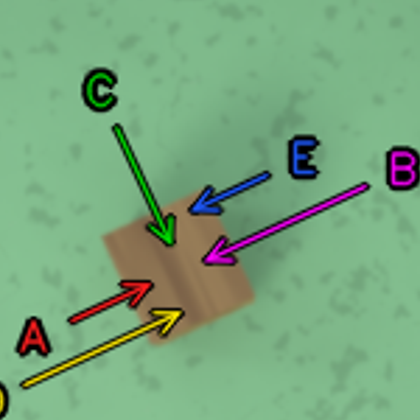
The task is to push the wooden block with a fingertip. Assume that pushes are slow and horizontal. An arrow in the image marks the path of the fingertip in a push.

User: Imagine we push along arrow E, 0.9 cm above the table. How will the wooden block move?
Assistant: It slides, and turns counterclockwise by about 40° (seen from above).
